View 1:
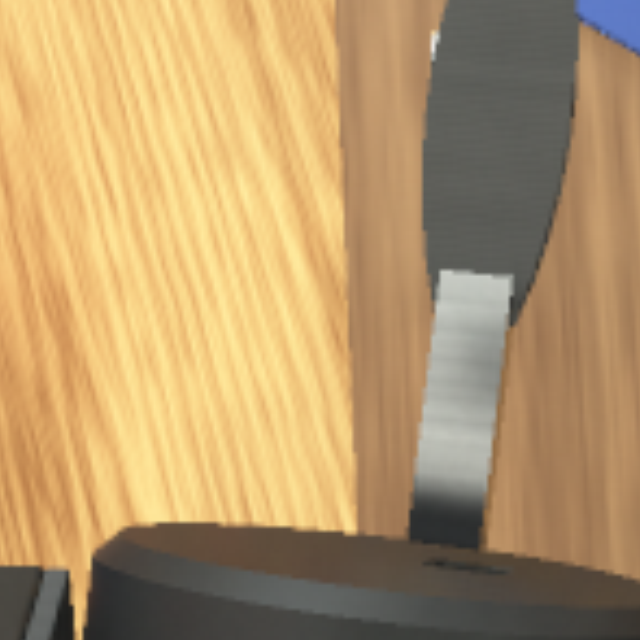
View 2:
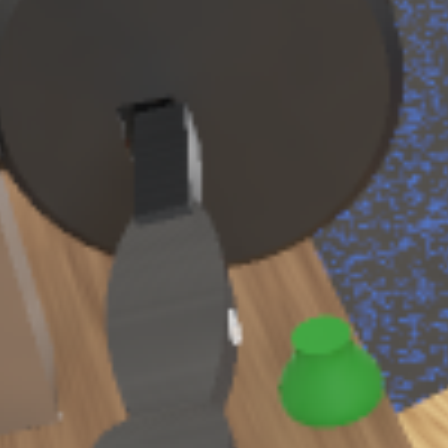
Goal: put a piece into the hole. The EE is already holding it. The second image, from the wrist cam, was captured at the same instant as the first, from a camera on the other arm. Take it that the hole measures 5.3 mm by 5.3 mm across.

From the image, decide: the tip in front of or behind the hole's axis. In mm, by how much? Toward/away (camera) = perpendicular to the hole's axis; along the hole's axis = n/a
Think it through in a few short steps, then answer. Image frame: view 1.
View 1: tip at [446, 545], hole at [467, 566]
View 2: tip at [167, 128], hole at [151, 127]
Let g be the gap along the axis, d the offset away from view 1's camera, and s the offset to the right in view 1
s ≈ -1.6 mm
In view 1 it looks 1.3 mm out along the axis: 1.0 g + 0.09 d = 1.3
In view 2 it looks 0.1 mm out along the axis: 0.44 g + 0.83 d + 0.35 s = 0.1
Solving: g = 1.3 mm, d = 0.1 mm
=> 0.1 mm behind

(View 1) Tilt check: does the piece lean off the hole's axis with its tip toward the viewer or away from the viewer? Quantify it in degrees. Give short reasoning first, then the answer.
Tip at [446, 545]
30 mm back along its center line: [499, 118]
If it were straight, that would be at [495, 112]
The difference has a component of 4.1 px away from the viewer
At about 2.26 px/mm, that's 4.1 / 2.26 = 1.8 mm
Its back end leans asin(1.8 / 30) = 3° that way, so its tip points toward the viewer
=> 3° toward

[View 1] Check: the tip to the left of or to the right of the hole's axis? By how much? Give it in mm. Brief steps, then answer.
Tip at [446, 545], hole at [467, 566]
Gap along the axis ≈ 1.3 mm
Pushed straight in, it lands at [444, 564]
Its miss has a component of 23.2 px to the left
Scale that way ≈ 14.63 px/mm
Offset = 23.2 / 14.63 = 1.6 mm
=> 1.6 mm left

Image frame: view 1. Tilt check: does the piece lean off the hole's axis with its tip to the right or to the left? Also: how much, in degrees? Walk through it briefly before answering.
Tip at [446, 545]
30 mm back along its center line: [499, 118]
If it were straight, that would be at [495, 112]
The difference has a component of 4.3 px to the right
At about 14.38 px/mm, that's 4.3 / 14.38 = 0.3 mm
Its back end leans asin(0.3 / 30) = 1° that way, so its tip points to the left
=> 1° left

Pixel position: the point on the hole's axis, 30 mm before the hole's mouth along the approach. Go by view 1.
[516, 133]

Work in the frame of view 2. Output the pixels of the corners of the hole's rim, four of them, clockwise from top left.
[118, 108], [172, 97], [184, 146], [131, 157]

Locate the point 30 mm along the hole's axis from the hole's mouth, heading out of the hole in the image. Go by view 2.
[148, 288]

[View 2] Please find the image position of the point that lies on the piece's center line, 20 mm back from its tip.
[170, 242]

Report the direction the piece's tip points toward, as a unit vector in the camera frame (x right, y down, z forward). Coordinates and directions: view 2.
[-0.02, -0.55, 0.84]

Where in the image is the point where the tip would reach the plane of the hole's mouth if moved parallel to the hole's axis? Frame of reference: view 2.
[167, 122]
